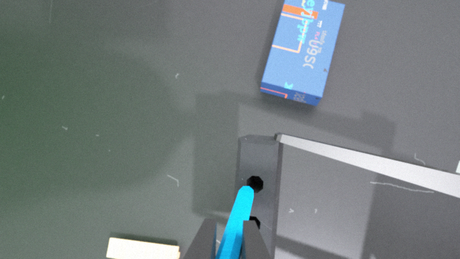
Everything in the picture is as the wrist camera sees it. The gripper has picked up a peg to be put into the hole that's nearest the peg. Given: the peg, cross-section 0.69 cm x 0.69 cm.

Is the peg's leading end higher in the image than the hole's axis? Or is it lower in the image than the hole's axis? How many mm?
4.1 mm lower
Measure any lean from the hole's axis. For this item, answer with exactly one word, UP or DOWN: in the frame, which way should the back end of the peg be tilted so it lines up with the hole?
UP
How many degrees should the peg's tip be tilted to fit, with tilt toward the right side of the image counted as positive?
4°
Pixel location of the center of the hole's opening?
(254, 184)
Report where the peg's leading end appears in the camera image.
(246, 193)
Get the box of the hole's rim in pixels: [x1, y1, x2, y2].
[246, 175, 263, 192]
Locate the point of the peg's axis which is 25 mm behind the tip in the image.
(241, 211)
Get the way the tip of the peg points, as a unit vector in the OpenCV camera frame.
[0.12, -0.14, 0.98]
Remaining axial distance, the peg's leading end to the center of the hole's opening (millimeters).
Can't tell exactly when looking along the axis: about 0 to 13 mm. A side view would help.
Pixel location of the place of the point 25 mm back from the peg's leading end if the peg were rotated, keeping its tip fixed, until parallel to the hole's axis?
(236, 204)
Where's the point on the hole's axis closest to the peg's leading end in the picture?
(254, 184)
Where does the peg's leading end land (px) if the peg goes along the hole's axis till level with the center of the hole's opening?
(246, 192)
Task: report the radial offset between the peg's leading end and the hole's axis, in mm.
5.6
